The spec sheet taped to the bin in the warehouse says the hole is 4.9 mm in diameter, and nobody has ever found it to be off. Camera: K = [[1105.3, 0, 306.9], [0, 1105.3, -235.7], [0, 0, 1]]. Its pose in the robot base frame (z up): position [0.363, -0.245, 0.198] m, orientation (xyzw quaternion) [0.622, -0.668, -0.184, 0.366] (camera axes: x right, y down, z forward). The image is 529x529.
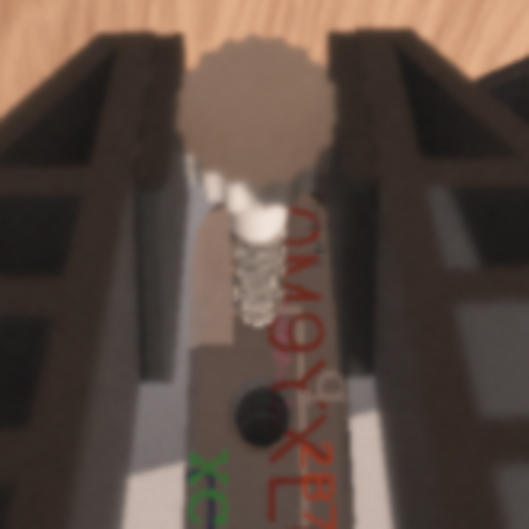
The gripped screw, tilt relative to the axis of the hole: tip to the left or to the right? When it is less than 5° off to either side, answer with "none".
none
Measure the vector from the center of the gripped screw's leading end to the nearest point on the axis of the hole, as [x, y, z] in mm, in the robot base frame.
[0.1, 0.4, 3.2]
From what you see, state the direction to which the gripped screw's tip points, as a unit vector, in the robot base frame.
[-1.00, -0.01, 0.00]
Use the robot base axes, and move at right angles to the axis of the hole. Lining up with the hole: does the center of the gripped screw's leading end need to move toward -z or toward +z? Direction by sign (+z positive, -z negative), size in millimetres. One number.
3
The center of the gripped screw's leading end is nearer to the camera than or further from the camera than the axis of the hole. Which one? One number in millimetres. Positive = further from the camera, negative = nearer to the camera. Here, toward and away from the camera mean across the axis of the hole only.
3
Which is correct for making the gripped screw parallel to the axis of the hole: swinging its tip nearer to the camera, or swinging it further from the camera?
Nearer
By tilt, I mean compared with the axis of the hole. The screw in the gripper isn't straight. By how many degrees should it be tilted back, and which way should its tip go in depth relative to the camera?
3°, tip toward the camera
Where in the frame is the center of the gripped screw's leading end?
(258, 298)
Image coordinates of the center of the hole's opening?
(262, 414)
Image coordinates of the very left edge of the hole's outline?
(234, 414)
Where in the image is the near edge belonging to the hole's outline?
(262, 445)
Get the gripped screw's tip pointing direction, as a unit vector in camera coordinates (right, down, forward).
[-0.03, 0.69, 0.72]
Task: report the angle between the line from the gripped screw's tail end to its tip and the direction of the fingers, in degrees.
60°
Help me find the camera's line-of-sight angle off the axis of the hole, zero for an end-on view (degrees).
16°
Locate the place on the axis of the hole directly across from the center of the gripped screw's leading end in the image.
(263, 342)
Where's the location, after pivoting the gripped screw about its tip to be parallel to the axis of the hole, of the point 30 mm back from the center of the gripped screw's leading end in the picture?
(258, 107)
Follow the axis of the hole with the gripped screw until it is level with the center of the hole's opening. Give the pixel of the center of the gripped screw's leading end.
(258, 374)
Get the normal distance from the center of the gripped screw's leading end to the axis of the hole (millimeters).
3 mm
